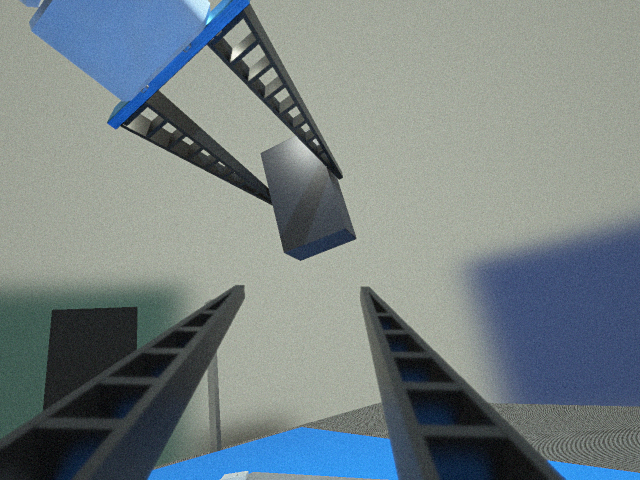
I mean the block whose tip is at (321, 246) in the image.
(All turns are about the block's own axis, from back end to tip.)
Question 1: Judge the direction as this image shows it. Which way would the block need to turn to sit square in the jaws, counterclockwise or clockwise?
Counterclockwise
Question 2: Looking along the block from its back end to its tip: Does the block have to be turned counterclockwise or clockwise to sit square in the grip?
Clockwise
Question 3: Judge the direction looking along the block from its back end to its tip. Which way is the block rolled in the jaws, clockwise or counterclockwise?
Counterclockwise
